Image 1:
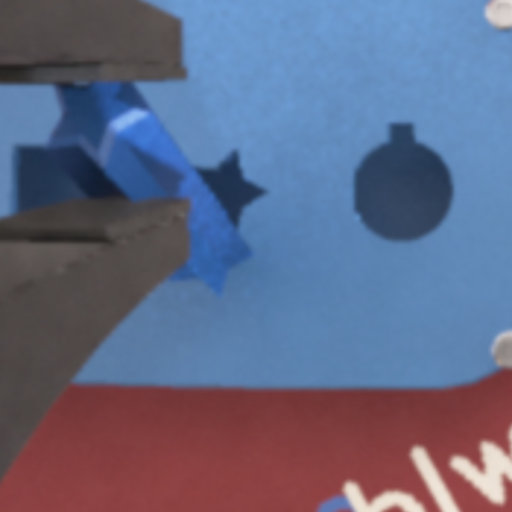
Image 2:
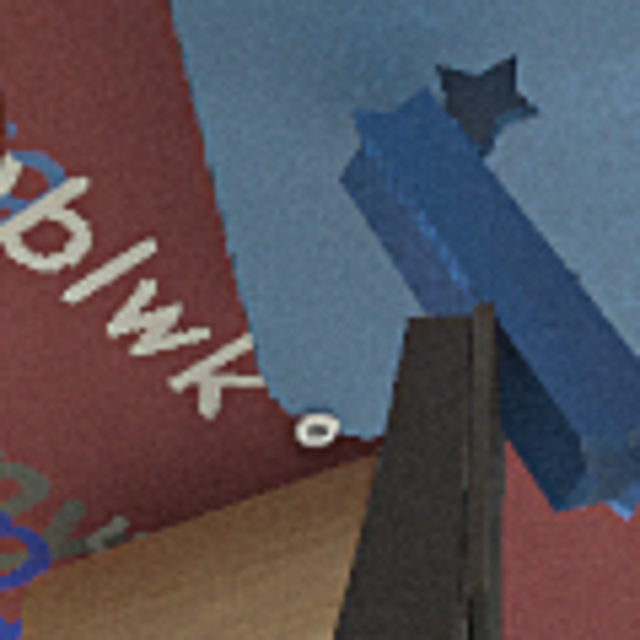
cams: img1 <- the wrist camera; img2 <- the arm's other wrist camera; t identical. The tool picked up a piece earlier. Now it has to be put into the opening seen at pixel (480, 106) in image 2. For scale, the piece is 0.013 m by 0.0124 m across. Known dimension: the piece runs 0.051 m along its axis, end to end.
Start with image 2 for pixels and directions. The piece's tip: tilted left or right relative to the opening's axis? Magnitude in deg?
14 deg left
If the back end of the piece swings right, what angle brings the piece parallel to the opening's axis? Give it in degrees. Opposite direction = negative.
-14
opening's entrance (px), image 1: (222, 192)
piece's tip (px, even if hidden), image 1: (211, 257)
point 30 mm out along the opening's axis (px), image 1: (162, 166)
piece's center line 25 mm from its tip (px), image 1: (160, 196)
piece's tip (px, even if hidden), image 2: (391, 138)
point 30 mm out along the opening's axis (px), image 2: (536, 292)
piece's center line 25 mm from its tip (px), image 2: (493, 280)
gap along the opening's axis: 4.0 mm
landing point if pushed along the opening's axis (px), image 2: (387, 116)
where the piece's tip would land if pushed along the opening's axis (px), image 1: (218, 258)
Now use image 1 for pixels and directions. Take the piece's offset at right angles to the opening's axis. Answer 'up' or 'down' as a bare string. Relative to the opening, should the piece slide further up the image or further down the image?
up
